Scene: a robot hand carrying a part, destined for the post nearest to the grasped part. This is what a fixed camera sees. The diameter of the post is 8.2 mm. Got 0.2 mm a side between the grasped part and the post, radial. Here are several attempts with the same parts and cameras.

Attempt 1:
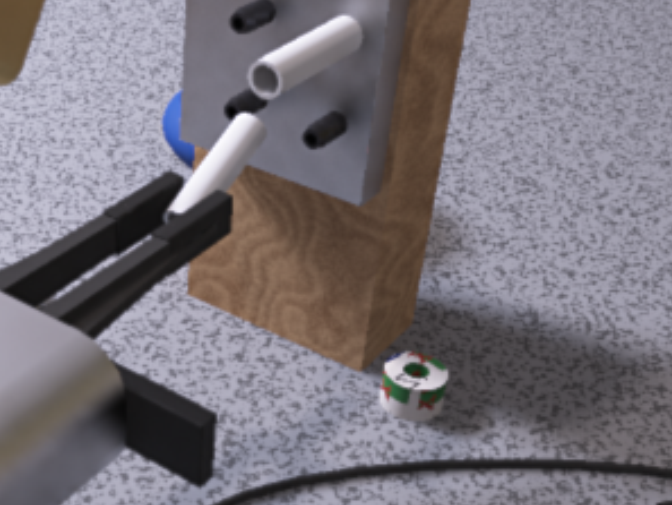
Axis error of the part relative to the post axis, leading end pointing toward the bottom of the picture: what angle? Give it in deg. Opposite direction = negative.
-18
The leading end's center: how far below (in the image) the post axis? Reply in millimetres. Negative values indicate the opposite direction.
7.0
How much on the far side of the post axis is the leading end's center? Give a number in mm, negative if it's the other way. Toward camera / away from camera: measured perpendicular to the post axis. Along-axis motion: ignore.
-6.0
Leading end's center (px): (251, 126)

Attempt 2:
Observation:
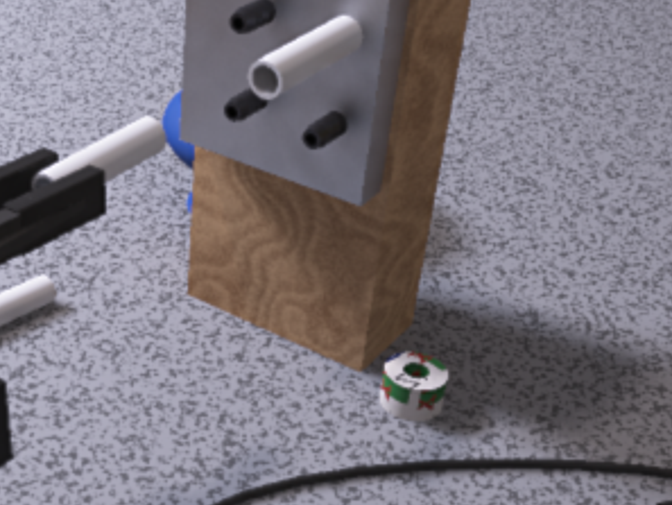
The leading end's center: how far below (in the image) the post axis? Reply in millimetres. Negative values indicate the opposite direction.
-5.8
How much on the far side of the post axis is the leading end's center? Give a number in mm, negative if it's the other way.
-5.0
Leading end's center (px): (152, 134)

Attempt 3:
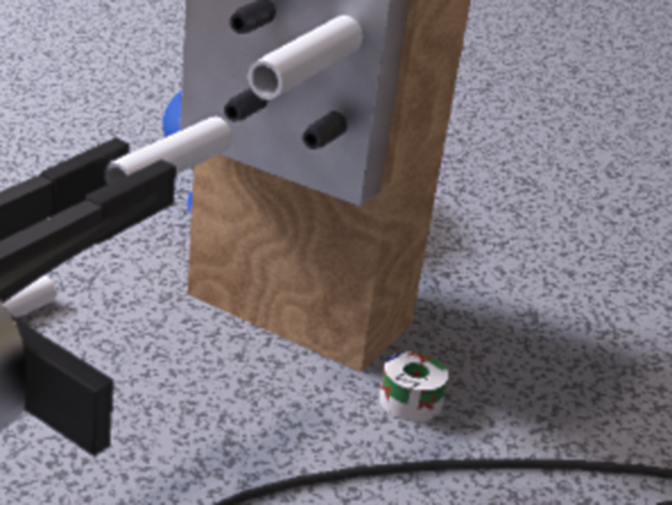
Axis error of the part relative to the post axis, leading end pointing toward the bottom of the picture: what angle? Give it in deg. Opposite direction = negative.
4
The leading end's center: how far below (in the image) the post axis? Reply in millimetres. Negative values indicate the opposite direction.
3.9
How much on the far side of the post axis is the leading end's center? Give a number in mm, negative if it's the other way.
-2.8
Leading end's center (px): (219, 134)

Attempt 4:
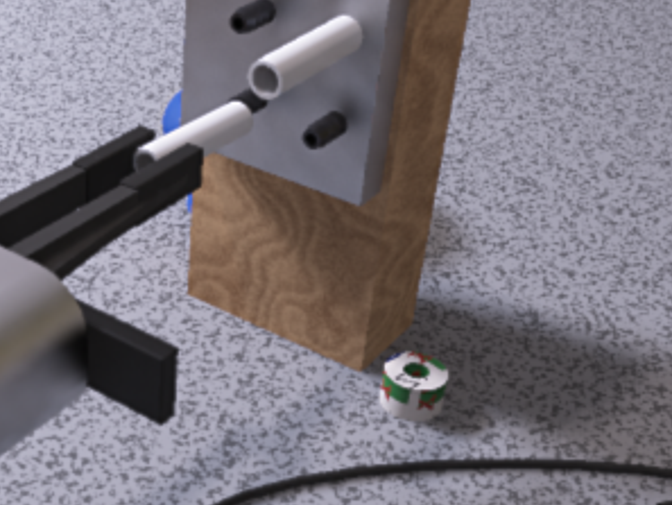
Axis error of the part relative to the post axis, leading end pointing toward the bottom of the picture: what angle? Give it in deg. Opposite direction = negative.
2
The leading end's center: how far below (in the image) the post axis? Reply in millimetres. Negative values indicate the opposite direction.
2.9
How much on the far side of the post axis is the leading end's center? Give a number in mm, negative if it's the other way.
-2.9
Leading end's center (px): (239, 118)

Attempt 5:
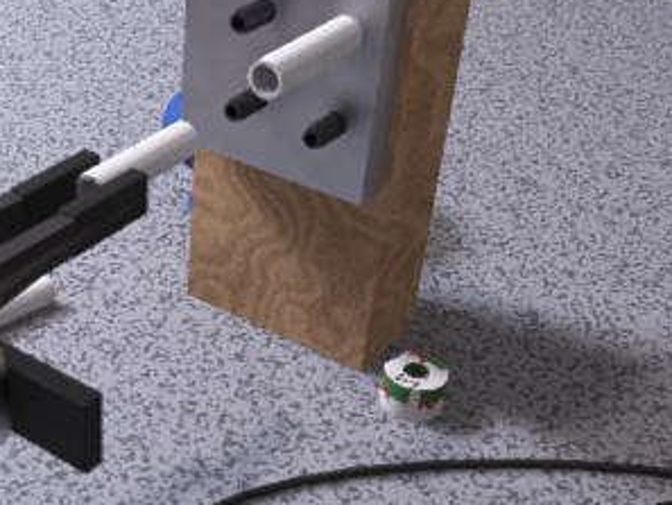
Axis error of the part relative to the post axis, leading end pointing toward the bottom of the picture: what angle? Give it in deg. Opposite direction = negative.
0
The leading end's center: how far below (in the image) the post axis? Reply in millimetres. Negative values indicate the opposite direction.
0.0
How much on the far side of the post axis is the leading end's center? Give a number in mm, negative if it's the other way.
0.0
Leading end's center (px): (185, 138)

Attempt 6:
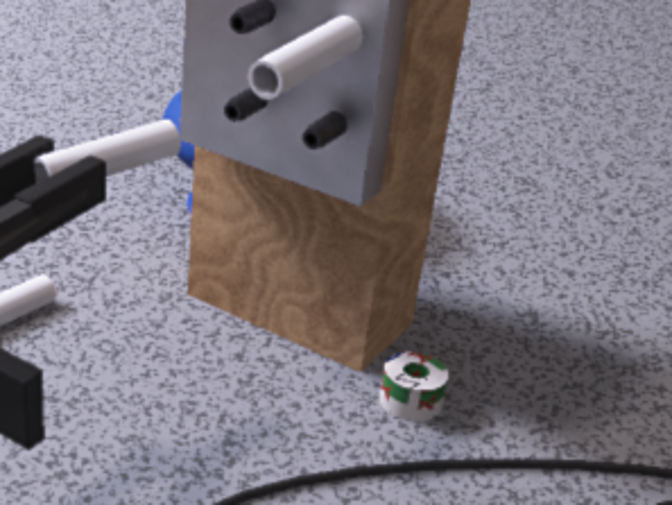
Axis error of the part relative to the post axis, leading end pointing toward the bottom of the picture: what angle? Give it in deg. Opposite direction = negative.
11
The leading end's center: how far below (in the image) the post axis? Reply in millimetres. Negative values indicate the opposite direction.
-2.4
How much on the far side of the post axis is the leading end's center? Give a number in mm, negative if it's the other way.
0.9
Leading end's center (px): (170, 137)

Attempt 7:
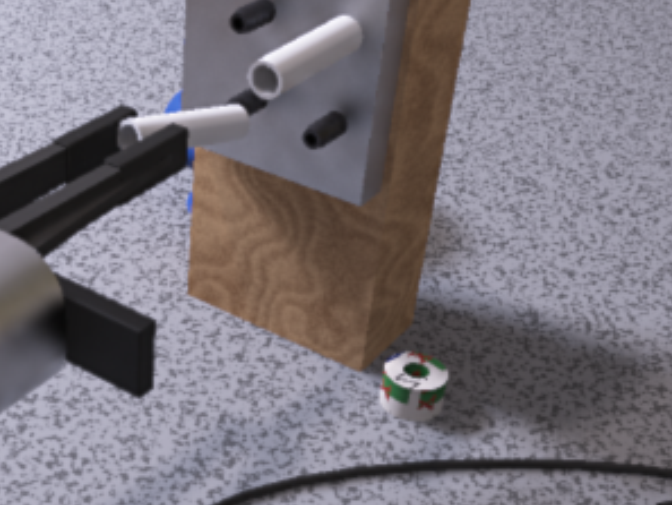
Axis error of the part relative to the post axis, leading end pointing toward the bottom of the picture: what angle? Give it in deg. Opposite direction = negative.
16
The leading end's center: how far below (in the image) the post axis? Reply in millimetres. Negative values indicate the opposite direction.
3.7
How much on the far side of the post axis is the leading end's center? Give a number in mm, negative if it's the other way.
-2.8
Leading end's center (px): (237, 122)

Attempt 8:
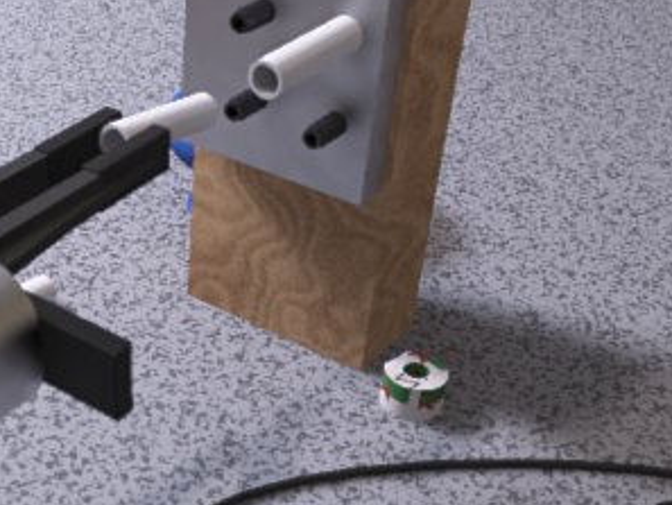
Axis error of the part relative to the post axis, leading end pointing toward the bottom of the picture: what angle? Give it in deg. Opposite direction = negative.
6
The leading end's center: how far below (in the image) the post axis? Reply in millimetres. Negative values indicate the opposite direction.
-4.5
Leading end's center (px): (204, 110)
